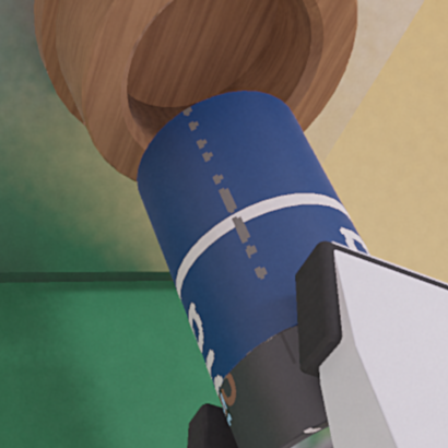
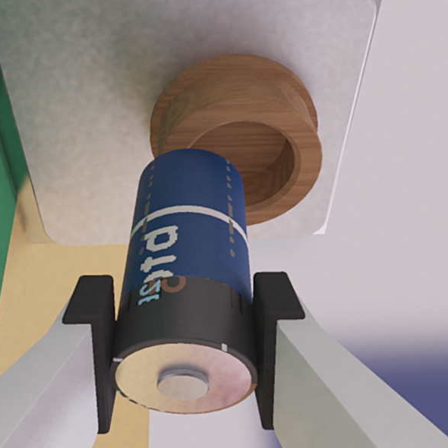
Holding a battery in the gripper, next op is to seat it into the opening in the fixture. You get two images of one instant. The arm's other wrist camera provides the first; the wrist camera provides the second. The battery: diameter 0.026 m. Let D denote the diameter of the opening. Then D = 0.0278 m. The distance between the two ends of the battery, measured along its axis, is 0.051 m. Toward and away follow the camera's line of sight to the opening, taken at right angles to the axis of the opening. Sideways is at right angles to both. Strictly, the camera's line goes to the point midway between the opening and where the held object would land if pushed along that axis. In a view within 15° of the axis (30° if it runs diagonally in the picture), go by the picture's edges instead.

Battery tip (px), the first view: (217, 160)
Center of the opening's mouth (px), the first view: (223, 77)
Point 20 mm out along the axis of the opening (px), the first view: (282, 172)
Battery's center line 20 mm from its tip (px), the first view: (263, 261)
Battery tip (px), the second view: (190, 189)
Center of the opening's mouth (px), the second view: (240, 170)
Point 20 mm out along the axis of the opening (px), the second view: (251, 229)
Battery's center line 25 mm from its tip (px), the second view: (187, 267)
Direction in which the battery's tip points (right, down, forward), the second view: [0.03, -0.64, 0.77]
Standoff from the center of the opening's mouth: 2.1 mm
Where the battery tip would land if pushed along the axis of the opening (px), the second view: (190, 183)
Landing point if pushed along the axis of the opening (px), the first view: (212, 151)
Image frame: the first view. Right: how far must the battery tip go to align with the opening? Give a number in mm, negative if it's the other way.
6.8
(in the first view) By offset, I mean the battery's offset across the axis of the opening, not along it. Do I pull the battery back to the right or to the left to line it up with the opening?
right
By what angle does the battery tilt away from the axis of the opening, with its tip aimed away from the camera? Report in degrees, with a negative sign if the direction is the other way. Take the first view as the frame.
-3
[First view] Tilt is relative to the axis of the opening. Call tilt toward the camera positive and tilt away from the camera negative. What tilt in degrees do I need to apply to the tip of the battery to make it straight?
-3°
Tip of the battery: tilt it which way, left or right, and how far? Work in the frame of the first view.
3° to the left
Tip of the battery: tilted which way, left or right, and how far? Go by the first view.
3° to the right
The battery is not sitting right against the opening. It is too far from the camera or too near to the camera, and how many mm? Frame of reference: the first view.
Too far from the camera, by 10.9 mm.
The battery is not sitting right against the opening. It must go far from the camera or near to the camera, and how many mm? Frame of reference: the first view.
Near to the camera, by 10.9 mm.
